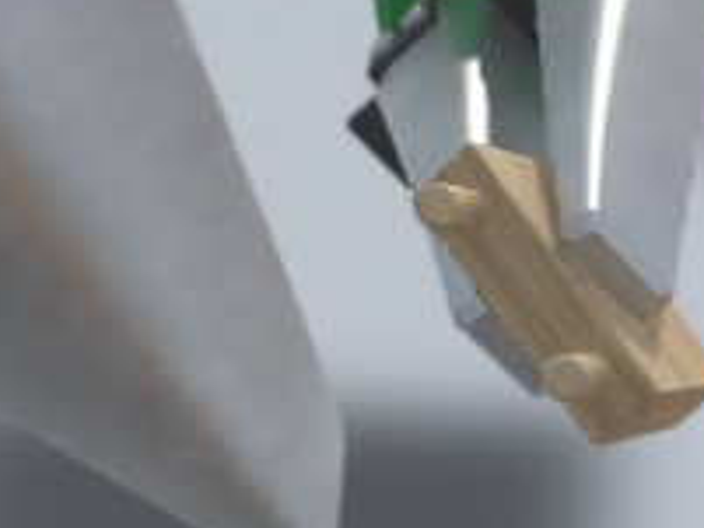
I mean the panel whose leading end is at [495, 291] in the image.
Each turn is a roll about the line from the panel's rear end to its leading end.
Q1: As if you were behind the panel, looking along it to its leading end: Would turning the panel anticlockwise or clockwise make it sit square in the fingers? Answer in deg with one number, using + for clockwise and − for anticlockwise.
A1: -4

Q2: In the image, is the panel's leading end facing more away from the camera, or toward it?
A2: toward
